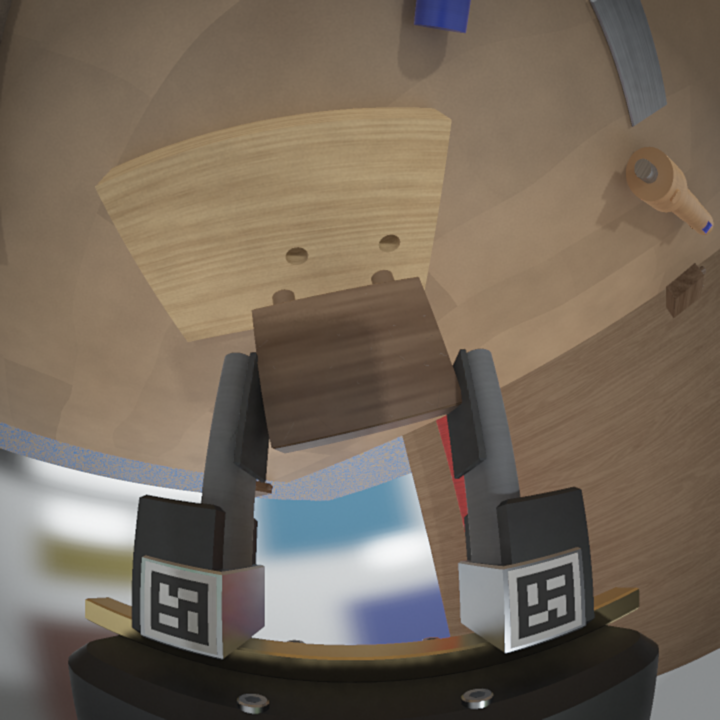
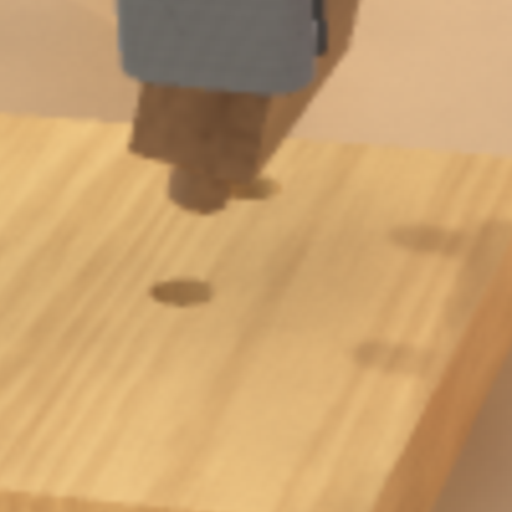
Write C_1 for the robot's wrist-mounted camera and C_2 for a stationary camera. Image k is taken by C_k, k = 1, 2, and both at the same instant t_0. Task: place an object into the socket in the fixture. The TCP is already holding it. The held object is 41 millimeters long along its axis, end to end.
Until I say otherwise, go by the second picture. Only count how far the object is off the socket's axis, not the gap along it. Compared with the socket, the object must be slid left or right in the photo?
Left
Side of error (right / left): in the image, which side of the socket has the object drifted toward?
Right
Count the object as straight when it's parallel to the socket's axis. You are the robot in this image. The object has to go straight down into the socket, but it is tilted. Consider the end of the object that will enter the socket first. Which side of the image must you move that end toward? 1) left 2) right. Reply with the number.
2
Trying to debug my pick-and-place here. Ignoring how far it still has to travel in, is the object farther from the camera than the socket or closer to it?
Closer
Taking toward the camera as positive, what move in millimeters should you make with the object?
-5.5 mm
